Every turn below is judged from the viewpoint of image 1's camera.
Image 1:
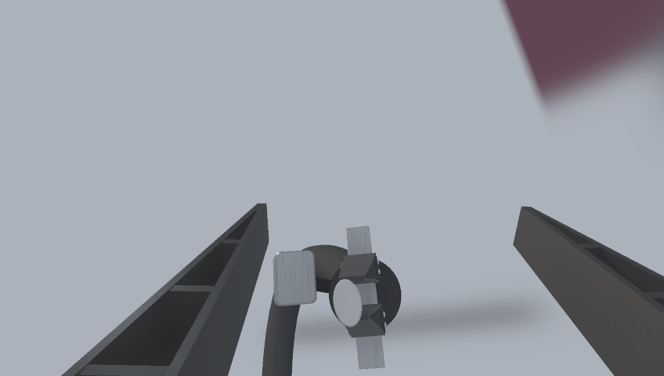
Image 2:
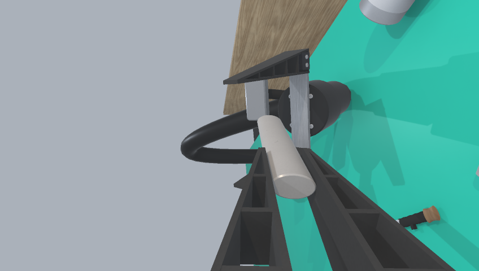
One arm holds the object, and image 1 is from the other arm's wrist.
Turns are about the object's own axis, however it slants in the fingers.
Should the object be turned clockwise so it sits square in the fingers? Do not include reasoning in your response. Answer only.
yes
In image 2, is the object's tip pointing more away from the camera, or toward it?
away
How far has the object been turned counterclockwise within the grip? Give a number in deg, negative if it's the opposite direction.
4
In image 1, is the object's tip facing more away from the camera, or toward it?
toward
